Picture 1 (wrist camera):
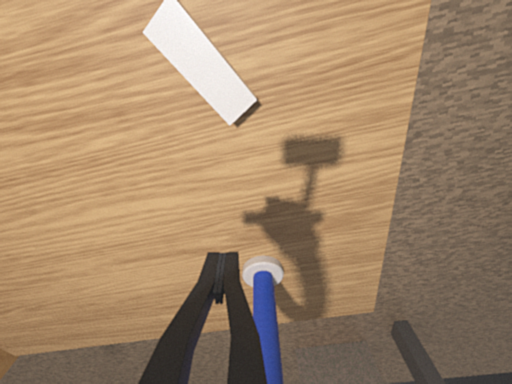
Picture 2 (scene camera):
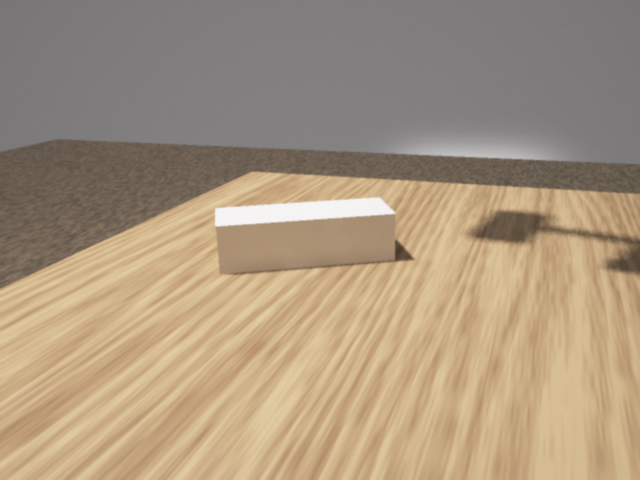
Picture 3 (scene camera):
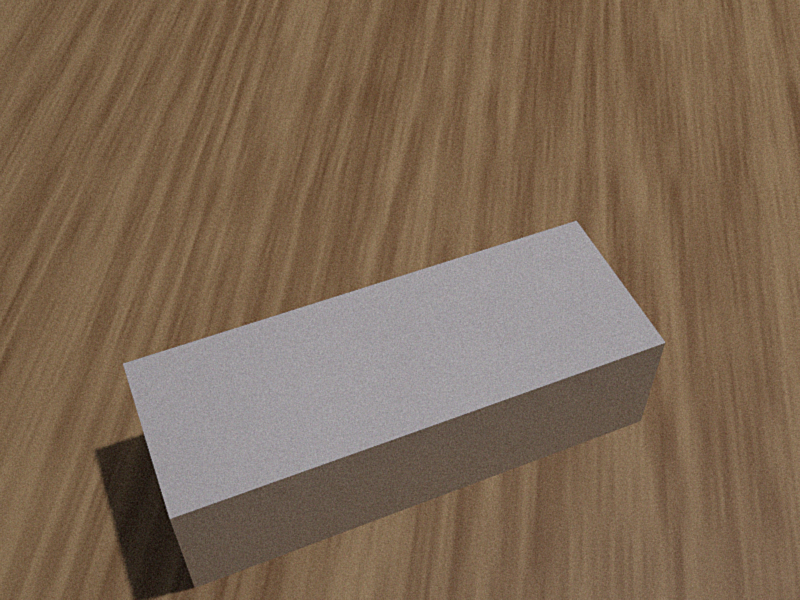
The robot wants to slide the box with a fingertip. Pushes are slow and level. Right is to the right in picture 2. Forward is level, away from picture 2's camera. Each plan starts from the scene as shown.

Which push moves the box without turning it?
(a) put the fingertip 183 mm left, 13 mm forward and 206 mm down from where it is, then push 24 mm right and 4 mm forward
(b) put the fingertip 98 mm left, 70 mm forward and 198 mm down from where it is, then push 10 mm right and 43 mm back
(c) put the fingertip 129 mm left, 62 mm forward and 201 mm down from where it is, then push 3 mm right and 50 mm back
(a)

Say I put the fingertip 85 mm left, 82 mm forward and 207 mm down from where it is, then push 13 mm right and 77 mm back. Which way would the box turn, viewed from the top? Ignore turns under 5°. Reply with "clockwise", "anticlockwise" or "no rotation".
clockwise

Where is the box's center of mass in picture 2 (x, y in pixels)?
[303, 233]

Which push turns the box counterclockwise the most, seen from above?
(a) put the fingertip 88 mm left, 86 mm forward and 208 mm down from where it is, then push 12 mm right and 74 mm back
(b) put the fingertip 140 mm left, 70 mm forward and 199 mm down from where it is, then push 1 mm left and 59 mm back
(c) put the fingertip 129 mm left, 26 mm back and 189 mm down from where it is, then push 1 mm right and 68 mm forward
(b)

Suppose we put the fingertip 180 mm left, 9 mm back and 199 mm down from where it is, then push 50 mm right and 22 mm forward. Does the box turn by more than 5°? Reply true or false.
false

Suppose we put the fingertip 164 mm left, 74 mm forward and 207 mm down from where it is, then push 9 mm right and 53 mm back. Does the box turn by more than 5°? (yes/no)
yes

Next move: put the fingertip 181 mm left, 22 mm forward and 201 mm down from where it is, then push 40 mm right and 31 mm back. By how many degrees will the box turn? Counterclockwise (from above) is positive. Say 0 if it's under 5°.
23

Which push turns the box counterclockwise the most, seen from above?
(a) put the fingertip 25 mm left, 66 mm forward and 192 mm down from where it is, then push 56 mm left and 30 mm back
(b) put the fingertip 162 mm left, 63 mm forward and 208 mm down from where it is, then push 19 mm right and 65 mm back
(b)

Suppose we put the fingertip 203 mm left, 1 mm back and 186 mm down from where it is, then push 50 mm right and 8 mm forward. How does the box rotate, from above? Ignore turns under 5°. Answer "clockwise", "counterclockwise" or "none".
none

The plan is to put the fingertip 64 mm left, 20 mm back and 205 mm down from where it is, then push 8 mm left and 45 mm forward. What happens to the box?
It slides, and turns counterclockwise by about 25° (seen from above).

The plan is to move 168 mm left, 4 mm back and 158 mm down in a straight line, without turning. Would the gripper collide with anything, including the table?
No
